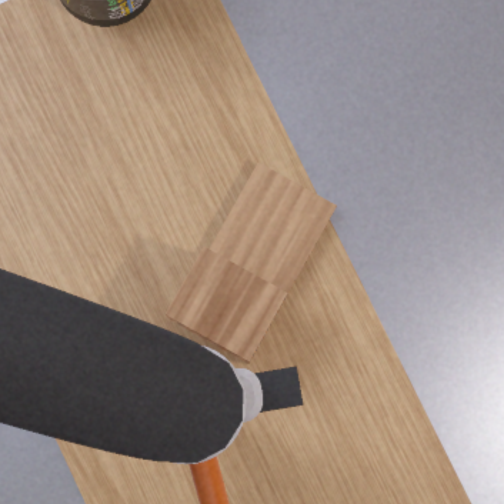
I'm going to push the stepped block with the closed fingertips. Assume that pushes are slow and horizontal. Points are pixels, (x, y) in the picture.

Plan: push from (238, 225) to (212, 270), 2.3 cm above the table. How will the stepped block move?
It slides, and turns counterclockwise by about 15° (seen from above).

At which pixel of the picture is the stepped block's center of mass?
(237, 289)

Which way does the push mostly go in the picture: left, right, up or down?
down
